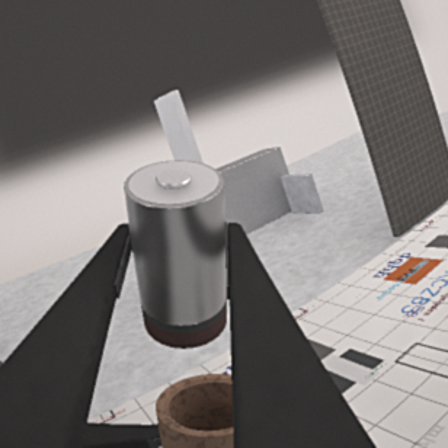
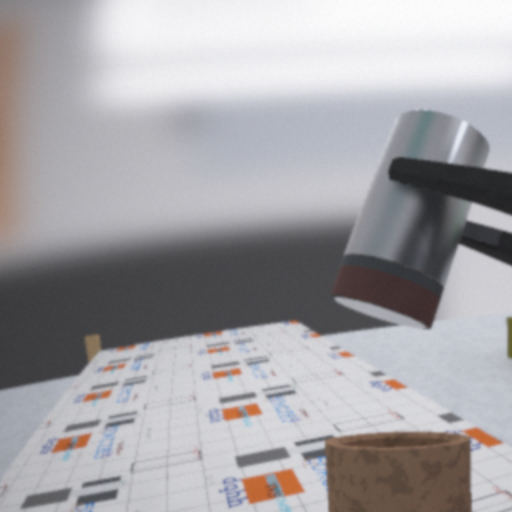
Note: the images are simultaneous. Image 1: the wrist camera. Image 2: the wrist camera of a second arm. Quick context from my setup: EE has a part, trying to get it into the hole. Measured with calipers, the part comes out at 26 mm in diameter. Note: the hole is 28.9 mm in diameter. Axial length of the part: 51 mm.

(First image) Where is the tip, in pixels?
(185, 319)

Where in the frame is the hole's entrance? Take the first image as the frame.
(211, 402)

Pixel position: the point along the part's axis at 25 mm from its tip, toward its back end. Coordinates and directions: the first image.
(179, 257)

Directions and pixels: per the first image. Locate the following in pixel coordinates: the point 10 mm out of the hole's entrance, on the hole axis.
(209, 378)

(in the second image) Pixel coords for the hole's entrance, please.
(397, 439)

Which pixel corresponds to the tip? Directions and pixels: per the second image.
(380, 313)

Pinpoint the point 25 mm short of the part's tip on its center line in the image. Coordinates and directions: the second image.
(412, 219)

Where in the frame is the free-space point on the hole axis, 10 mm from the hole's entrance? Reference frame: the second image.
(396, 399)

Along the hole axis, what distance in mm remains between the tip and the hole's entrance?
31.1 mm

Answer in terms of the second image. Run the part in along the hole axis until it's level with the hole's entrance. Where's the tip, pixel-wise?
(383, 442)

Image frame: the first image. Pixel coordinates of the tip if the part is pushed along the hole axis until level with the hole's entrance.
(194, 398)

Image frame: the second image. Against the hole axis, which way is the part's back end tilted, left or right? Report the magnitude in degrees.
19° right

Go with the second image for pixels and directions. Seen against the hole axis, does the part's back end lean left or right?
right

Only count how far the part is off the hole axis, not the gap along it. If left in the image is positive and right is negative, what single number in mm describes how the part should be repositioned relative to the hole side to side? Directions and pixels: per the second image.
-3.6 mm

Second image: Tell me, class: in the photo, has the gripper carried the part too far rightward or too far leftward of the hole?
It has carried it too far leftward.

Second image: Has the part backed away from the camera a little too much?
No

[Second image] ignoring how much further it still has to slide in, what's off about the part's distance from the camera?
it's too close

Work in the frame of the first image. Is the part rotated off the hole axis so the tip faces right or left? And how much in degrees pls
0°
